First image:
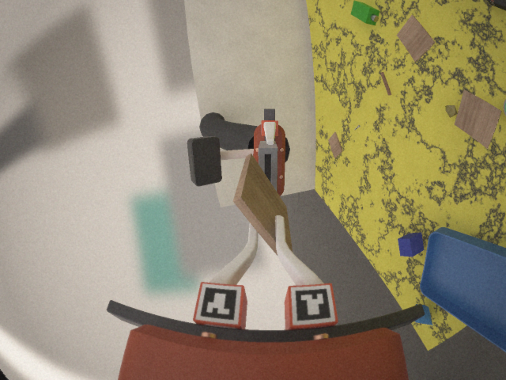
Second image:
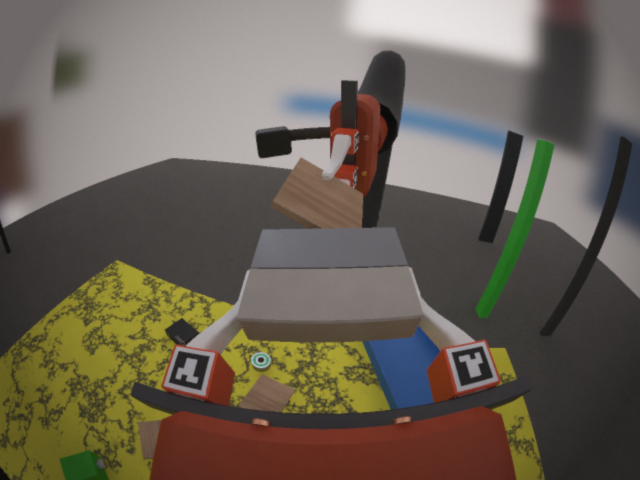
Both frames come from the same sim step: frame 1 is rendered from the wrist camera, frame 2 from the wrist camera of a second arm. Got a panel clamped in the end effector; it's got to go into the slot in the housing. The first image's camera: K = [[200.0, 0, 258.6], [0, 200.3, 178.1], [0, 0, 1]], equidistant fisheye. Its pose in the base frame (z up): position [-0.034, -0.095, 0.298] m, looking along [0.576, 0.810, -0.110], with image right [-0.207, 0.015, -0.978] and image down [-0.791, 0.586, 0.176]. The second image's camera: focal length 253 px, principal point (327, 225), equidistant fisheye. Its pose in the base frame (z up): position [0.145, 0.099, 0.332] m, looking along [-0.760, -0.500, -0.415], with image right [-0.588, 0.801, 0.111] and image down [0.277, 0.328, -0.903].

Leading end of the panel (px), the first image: (267, 182)
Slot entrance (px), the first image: (267, 186)
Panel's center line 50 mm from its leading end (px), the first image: (267, 223)
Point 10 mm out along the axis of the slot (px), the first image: (267, 191)
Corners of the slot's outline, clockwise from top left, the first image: (264, 154), (271, 154), (270, 215), (264, 215)
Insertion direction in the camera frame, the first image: [0.04, -0.29, 0.96]
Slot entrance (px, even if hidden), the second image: (328, 240)
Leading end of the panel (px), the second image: (316, 228)
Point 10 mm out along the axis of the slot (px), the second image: (328, 228)
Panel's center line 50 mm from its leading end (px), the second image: (329, 185)
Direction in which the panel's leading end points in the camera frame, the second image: [-0.13, 0.58, -0.80]
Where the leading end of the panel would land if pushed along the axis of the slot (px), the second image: (315, 240)
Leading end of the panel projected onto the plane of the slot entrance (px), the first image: (267, 179)

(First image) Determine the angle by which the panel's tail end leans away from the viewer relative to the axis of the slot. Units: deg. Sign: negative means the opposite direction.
8

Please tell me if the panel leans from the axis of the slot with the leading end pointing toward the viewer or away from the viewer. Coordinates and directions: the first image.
Toward

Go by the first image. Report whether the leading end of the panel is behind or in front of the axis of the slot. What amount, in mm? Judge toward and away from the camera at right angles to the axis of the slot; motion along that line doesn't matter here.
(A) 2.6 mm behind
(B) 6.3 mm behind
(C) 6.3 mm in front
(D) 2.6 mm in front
C

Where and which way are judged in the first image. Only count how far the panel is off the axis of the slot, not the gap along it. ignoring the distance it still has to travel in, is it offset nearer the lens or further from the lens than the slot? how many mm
nearer the lens, 6.3 mm

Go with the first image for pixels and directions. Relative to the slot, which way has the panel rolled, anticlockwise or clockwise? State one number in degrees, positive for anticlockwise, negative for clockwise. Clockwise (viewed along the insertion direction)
31

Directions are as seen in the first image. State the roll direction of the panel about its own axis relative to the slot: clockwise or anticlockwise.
Anticlockwise

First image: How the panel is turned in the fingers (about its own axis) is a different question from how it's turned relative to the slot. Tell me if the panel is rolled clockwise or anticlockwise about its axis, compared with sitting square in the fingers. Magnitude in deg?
Anticlockwise, 31°

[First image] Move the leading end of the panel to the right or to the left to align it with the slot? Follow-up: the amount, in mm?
Right, 0.2 mm
